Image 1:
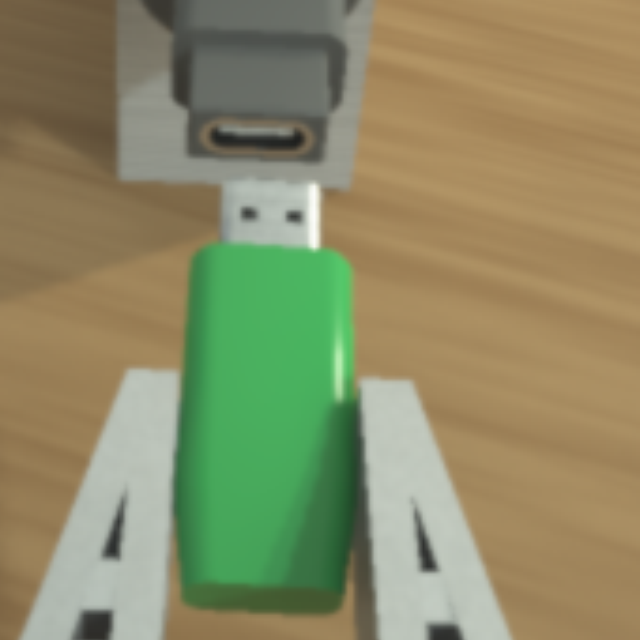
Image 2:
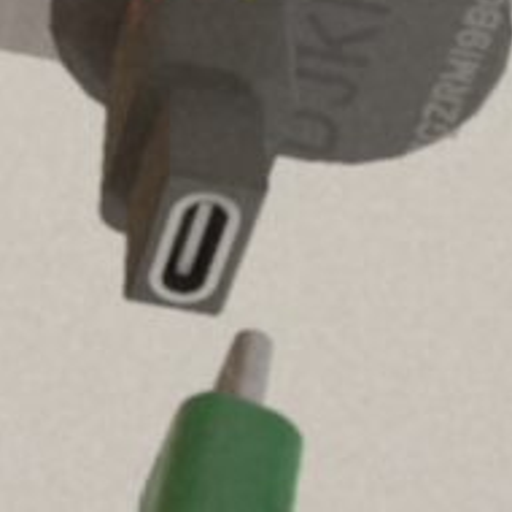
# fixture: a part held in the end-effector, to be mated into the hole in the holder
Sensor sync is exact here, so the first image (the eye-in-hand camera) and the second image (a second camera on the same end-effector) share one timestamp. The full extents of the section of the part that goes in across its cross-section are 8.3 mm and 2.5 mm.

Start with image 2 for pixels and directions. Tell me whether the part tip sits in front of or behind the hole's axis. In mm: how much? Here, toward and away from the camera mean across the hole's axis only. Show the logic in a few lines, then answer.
Image 2: tip at (240, 371), hole at (194, 248)
Image 1: tip at (271, 185), hole at (257, 137)
Let g be the gap along the axis, d the offset away from image 2's camera, and s the offset to the right in image 2
s ≈ 2.8 mm
In image 2 it looks 7.2 mm out along the axis: 0.74 g + 0.68 d - 0.01 s = 7.2
In image 1 it looks 1.2 mm across the axis (right is positive): 0.98 d - 0.22 s = 1.2
Solving: g = 8.1 mm, d = 1.9 mm
=> behind, 1.9 mm
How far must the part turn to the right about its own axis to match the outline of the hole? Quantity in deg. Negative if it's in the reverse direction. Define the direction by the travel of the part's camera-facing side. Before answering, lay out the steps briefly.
Across its tip, its midline runs from (221, 364) to (259, 378)
Matched to the hole, that would run from (221, 364) to (259, 377)
So it's rolled about 2° to the right
=> -2
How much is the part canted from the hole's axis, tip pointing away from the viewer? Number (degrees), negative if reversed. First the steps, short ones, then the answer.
If it were straight, the part would be seen about 51° from end-on
It's seen about 48° from end-on
Its rear end leans 51 - 48 = 3° toward the viewer, so its tip points away from the viewer
=> 3
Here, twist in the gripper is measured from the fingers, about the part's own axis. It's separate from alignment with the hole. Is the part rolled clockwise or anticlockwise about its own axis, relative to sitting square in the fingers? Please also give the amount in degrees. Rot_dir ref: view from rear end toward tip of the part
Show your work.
Across its tip, its midline runs from (221, 364) to (259, 378)
Square in the fingers, that would run from (221, 364) to (259, 377)
So it's rolled about 2° clockwise
=> clockwise, 2°
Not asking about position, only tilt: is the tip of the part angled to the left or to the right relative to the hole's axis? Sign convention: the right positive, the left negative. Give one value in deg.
10
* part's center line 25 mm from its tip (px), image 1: (264, 518)
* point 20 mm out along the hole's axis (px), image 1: (254, 338)
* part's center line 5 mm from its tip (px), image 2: (227, 437)
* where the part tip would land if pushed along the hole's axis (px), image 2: (238, 268)
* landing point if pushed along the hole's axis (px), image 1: (271, 112)
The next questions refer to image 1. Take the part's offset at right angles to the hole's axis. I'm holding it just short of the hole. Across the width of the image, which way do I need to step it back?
To the left.
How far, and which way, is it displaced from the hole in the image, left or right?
1.3 mm right
